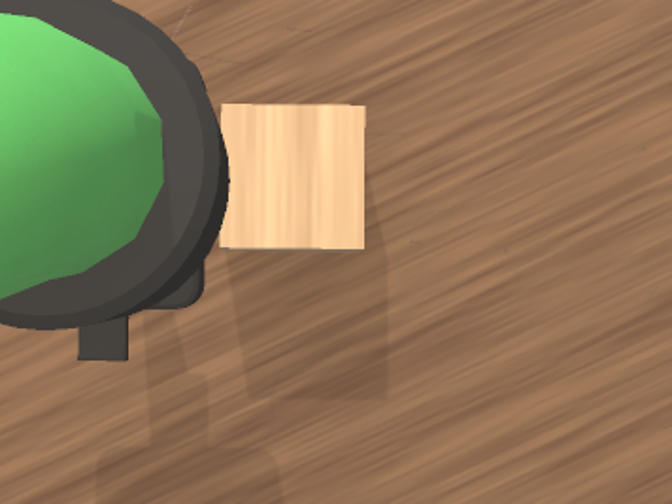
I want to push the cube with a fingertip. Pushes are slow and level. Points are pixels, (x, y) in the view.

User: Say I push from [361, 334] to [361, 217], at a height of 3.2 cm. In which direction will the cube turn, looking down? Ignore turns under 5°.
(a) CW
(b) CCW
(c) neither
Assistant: b
